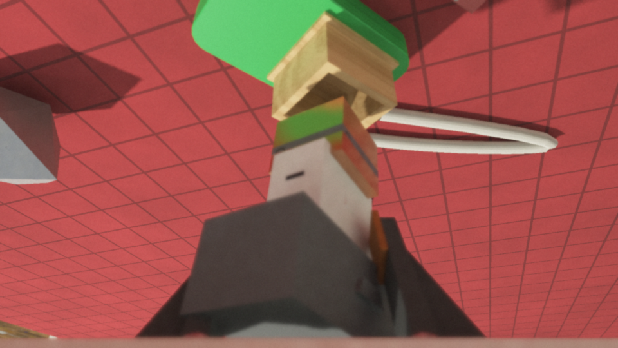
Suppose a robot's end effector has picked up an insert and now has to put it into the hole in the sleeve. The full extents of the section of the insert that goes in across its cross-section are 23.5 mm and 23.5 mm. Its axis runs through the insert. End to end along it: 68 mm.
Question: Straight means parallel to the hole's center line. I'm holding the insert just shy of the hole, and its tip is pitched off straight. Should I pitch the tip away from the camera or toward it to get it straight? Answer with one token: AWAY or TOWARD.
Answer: TOWARD
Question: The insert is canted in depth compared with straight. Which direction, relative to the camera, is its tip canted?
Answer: Away from the camera
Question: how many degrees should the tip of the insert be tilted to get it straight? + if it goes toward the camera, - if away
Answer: +4°
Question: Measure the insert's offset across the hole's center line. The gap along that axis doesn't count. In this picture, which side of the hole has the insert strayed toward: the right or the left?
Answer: It has strayed toward the left.
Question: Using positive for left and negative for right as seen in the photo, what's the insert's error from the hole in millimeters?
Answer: +2.1 mm
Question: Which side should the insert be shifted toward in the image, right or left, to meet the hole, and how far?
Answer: Right, 2.1 mm
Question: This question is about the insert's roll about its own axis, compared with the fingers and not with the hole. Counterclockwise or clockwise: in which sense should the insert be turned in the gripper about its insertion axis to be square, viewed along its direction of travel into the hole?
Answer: Clockwise
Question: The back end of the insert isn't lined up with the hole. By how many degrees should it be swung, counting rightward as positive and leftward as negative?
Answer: +4°
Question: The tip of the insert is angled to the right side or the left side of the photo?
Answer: It is angled to the right side.
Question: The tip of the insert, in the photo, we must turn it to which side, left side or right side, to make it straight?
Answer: left
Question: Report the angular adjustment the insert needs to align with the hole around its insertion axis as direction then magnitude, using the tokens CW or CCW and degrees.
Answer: CCW 21
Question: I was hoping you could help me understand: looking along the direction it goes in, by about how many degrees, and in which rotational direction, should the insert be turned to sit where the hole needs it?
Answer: 21° counterclockwise
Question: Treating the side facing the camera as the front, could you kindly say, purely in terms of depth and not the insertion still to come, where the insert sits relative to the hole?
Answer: In front of it
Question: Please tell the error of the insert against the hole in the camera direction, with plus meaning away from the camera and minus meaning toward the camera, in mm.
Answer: -2.4 mm
